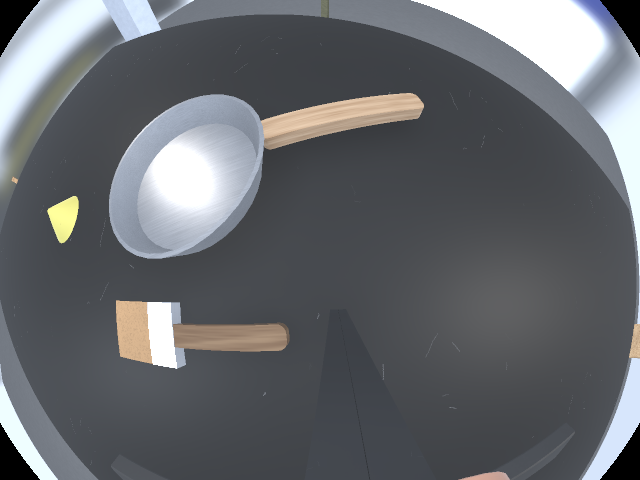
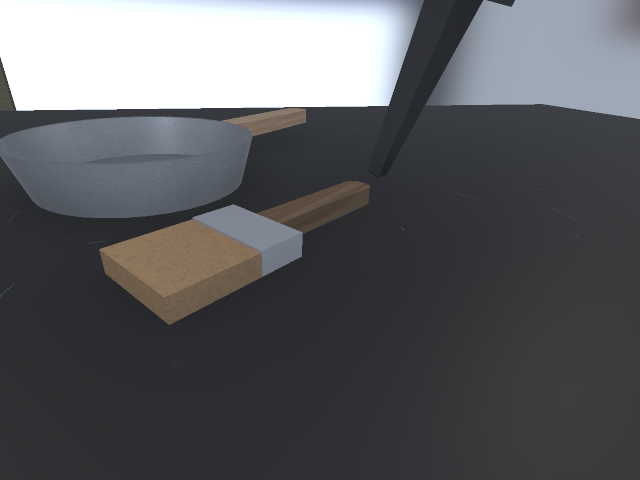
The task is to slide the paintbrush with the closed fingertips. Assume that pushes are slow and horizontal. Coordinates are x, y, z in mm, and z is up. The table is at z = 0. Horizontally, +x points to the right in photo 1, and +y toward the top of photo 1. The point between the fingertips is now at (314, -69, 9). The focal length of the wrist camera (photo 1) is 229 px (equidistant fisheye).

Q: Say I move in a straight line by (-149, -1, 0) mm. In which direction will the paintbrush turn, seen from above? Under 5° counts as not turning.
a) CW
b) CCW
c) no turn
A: b
